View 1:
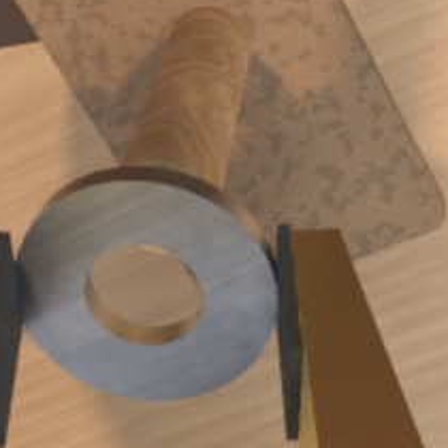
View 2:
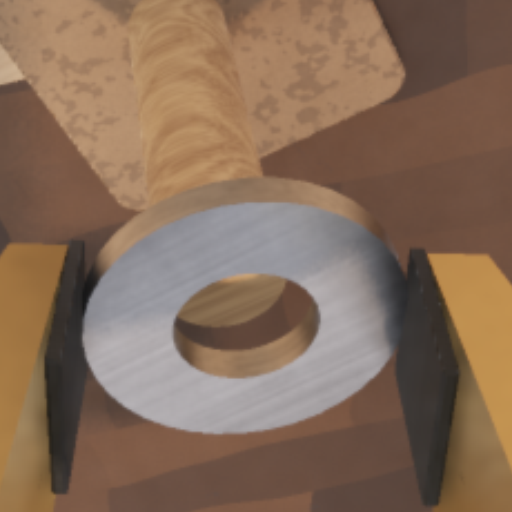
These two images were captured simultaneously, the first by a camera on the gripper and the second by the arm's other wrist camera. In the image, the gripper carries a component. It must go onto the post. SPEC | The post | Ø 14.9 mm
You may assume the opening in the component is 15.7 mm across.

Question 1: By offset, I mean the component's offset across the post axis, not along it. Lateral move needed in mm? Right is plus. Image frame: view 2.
-1.6 mm

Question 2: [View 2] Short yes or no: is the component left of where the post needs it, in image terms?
No

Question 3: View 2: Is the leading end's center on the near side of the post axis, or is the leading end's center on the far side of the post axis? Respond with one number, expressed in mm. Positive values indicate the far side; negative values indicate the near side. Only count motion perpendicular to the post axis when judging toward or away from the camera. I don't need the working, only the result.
-5.4

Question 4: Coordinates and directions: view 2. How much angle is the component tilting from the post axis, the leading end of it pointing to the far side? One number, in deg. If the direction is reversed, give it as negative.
0
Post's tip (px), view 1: (162, 207)
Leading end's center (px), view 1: (149, 278)
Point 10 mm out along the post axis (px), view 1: (151, 248)
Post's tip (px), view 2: (223, 281)
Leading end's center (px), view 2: (241, 300)
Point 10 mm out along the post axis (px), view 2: (234, 344)
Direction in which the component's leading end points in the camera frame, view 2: [-0.08, -0.65, 0.75]
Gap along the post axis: 8.8 mm
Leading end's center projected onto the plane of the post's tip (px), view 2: (230, 246)
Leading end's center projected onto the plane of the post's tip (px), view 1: (159, 241)
